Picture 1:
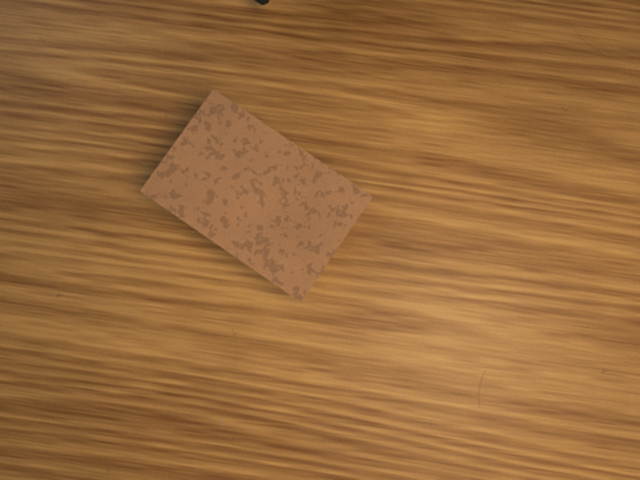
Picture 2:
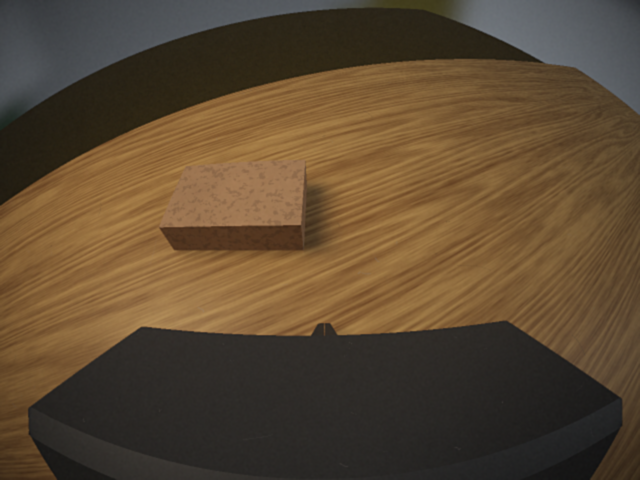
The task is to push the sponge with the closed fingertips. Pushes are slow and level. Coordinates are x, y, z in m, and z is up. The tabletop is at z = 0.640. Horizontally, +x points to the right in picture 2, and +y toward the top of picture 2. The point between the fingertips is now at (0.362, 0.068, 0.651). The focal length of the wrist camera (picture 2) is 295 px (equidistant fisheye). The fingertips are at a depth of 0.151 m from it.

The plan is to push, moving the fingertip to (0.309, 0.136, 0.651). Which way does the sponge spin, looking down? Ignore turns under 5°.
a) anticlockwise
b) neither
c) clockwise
b

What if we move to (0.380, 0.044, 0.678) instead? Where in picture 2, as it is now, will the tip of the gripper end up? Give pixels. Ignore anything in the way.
(366, 357)

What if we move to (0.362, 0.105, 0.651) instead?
(323, 267)

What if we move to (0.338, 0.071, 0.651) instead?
(279, 320)

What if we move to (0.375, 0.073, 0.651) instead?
(347, 318)
